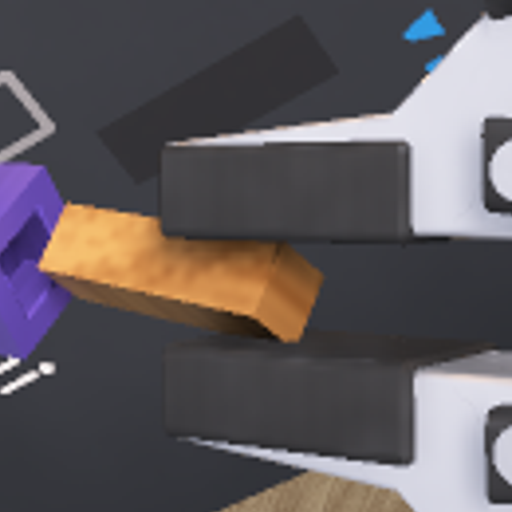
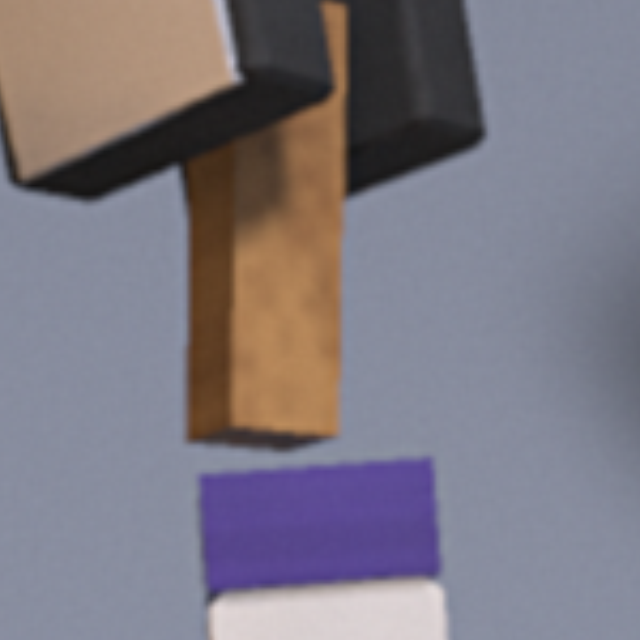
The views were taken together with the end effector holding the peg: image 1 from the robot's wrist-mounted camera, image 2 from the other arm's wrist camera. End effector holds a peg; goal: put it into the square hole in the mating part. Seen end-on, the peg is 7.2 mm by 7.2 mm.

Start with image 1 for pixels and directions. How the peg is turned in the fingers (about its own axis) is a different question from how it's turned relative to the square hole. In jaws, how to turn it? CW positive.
-28.1°

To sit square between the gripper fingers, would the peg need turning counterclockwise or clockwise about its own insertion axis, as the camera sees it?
Counterclockwise

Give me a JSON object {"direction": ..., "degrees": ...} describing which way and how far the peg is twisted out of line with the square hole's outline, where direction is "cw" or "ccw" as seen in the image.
{"direction": "ccw", "degrees": 22.6}

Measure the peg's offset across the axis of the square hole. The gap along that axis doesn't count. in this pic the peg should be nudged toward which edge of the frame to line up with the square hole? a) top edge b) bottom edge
b

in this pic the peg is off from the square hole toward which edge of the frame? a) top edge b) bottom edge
a

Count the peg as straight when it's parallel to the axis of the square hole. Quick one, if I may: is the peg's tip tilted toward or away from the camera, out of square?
Away

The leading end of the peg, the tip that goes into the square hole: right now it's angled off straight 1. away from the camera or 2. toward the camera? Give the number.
1

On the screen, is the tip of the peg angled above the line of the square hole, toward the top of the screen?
Yes

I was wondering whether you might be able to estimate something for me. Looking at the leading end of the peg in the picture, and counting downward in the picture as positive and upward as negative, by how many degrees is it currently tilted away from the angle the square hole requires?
-3.8°

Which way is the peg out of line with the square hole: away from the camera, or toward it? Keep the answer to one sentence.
It is out of line away from the camera.
